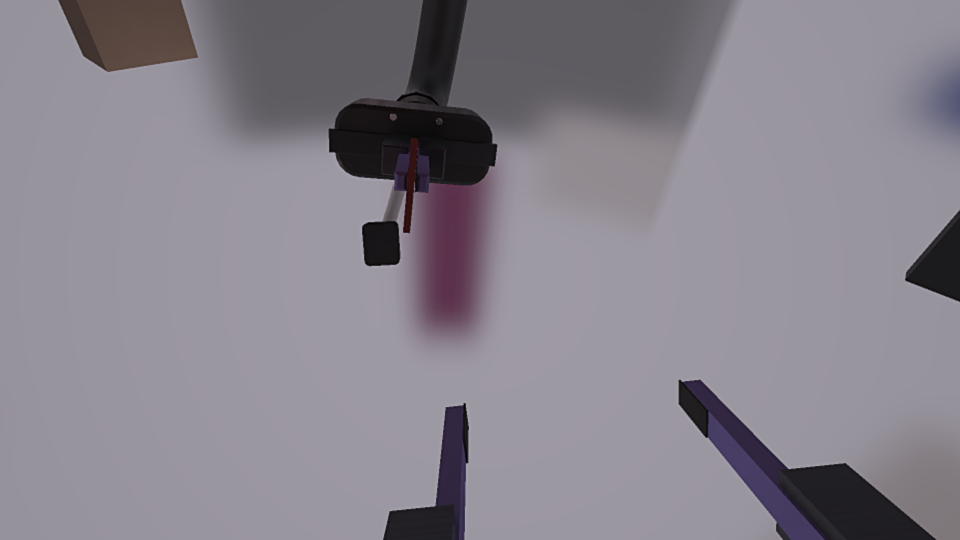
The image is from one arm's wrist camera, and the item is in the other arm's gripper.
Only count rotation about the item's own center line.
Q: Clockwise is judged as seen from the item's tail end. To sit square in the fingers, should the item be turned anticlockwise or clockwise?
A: clockwise
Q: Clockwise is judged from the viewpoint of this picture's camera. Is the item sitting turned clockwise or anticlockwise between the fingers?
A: clockwise
